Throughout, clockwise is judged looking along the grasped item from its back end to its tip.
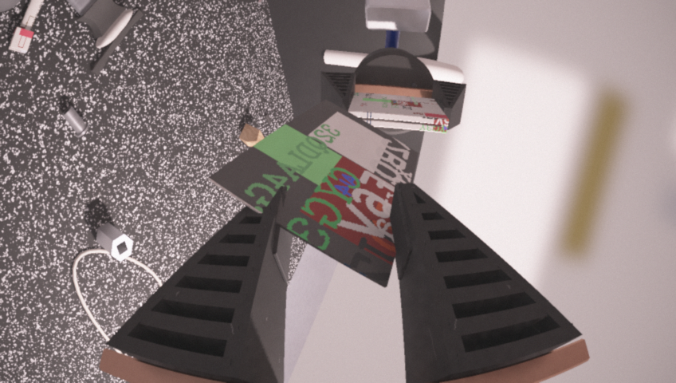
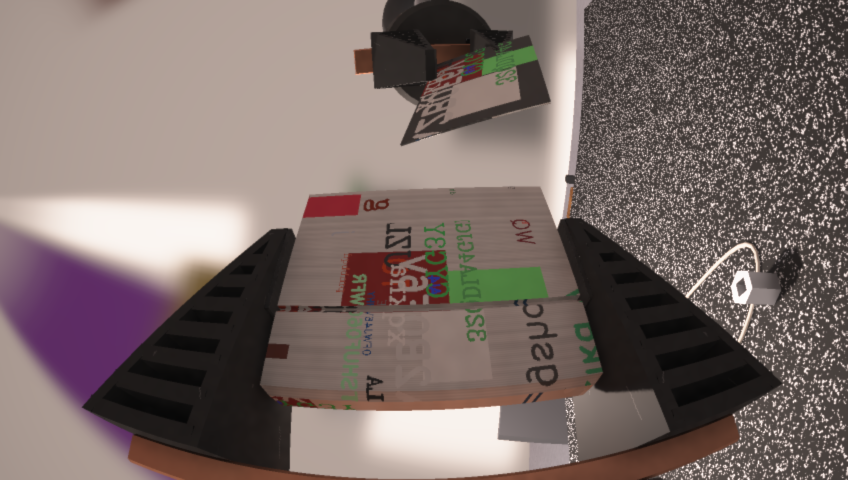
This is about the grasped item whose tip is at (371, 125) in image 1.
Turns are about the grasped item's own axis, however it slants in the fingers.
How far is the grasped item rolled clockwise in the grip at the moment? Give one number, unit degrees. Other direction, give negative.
26

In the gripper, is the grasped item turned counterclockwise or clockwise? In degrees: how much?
clockwise, 26 degrees

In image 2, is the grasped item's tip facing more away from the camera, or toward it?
toward
